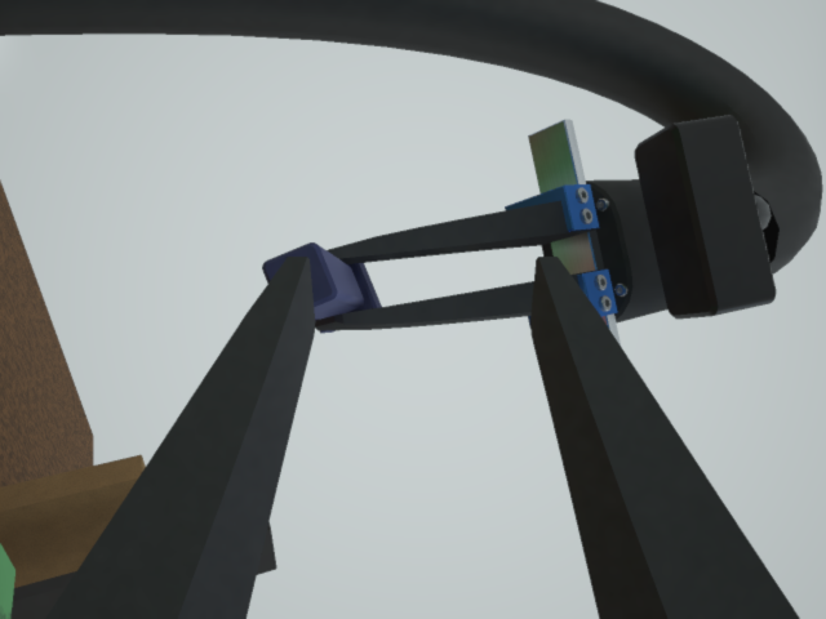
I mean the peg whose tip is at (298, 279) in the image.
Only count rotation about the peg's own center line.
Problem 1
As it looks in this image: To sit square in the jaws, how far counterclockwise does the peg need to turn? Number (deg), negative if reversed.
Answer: -11
